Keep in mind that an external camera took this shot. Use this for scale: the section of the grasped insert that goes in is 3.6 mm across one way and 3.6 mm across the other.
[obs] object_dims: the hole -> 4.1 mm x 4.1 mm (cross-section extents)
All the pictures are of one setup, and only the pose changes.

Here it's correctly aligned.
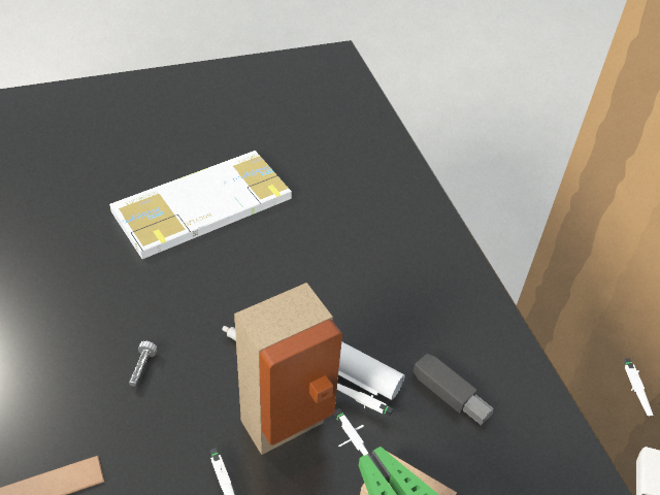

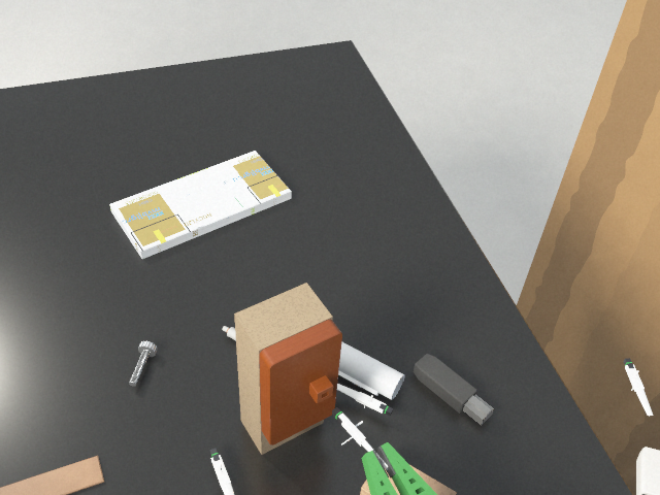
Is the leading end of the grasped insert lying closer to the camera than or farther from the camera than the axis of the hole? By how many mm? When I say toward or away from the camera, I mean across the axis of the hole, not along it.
closer, 0.9 mm
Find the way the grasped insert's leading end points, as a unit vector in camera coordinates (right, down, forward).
[-0.63, -0.58, 0.51]
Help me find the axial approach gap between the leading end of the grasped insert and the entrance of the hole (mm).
11.0 mm

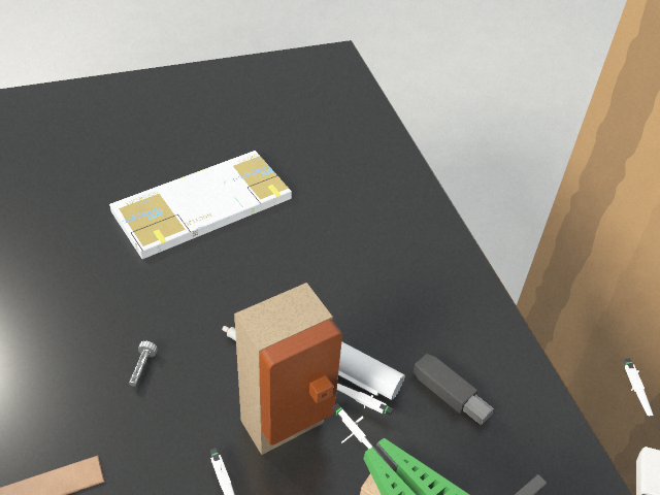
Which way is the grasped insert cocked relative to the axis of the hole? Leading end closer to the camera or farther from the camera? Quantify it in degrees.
closer, 6°
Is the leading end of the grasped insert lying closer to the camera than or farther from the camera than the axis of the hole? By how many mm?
closer, 2.0 mm
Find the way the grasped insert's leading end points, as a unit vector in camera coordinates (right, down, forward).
[-0.63, -0.63, 0.47]
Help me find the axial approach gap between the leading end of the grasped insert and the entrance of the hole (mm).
9.6 mm

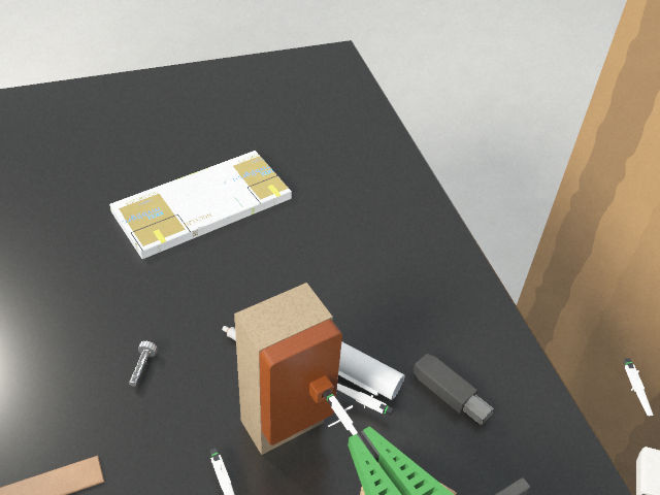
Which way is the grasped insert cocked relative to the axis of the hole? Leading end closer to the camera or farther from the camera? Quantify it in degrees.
closer, 1°
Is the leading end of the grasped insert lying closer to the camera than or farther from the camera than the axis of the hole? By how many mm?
closer, 3.2 mm
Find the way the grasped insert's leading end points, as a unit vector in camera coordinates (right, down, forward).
[-0.53, -0.65, 0.55]
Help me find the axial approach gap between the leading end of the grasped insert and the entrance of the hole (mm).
0.7 mm

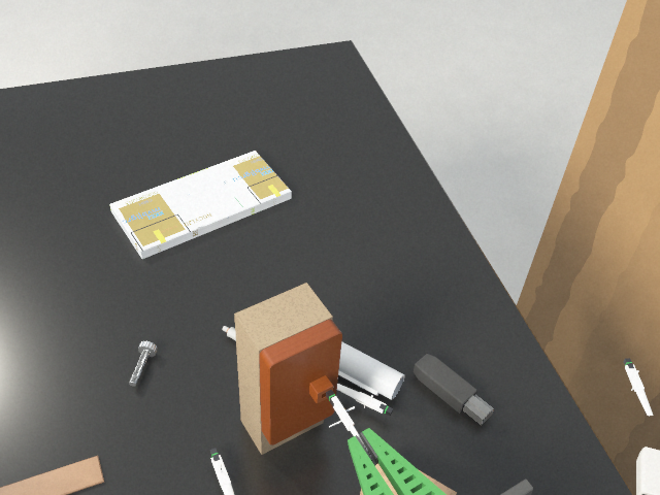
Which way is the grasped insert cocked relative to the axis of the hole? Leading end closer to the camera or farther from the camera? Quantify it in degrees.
farther, 1°
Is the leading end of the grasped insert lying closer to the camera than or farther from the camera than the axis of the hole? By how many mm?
closer, 6.0 mm
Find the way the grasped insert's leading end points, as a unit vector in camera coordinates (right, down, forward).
[-0.49, -0.65, 0.57]
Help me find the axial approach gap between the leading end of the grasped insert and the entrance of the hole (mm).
2.9 mm

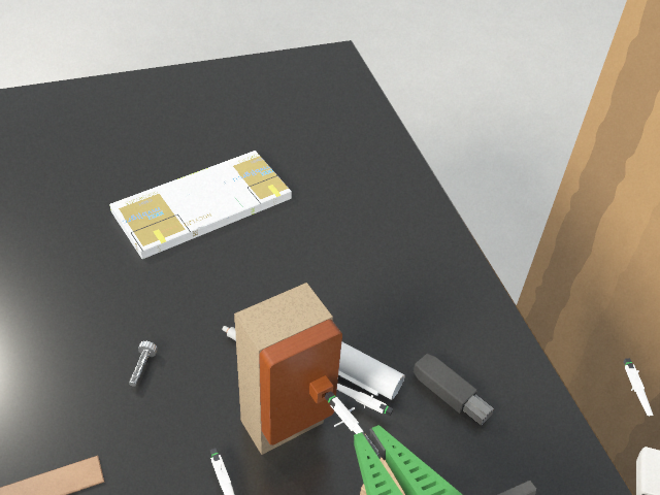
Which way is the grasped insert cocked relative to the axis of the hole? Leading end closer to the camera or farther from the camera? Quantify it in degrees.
closer, 4°
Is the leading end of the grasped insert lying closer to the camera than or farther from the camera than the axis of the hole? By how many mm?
closer, 1.8 mm
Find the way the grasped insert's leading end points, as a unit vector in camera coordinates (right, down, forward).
[-0.61, -0.63, 0.48]
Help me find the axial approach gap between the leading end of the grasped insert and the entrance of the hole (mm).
1.4 mm

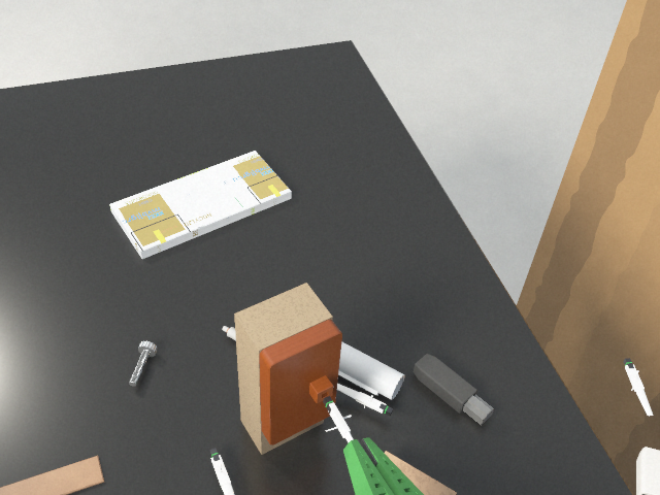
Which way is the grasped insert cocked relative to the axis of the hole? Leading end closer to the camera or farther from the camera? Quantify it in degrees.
farther, 1°
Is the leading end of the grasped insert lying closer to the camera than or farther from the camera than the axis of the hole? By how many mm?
closer, 1.2 mm
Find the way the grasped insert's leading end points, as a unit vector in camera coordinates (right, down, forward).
[-0.46, -0.67, 0.59]
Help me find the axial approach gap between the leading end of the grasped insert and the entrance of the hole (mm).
2.8 mm

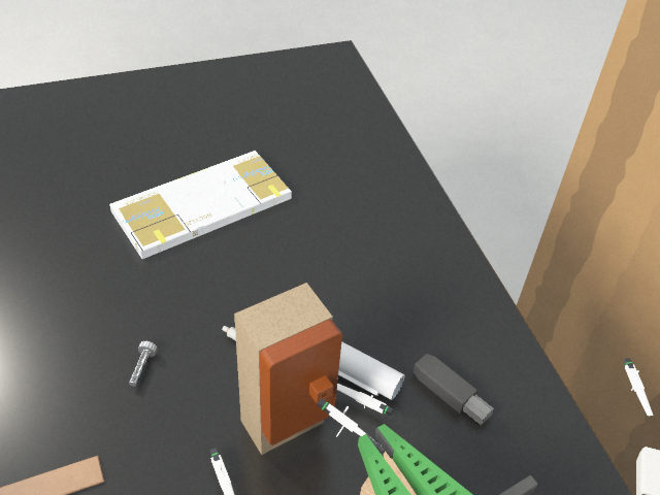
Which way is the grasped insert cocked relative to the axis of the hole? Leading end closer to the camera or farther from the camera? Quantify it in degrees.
closer, 27°
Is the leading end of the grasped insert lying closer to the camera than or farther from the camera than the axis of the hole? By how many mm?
closer, 4.2 mm
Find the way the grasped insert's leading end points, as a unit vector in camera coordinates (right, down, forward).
[-0.81, -0.58, 0.09]
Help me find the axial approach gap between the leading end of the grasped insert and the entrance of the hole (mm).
3.2 mm
